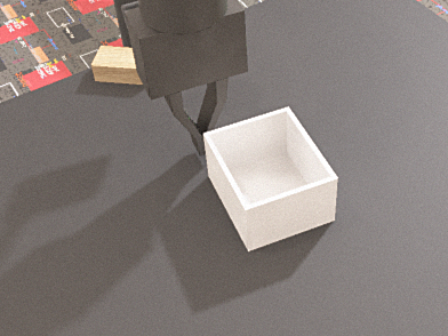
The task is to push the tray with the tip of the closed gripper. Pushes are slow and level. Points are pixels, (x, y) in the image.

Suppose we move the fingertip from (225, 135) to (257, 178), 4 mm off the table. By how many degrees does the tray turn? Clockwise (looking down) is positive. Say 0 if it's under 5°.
0

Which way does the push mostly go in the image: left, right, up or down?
down
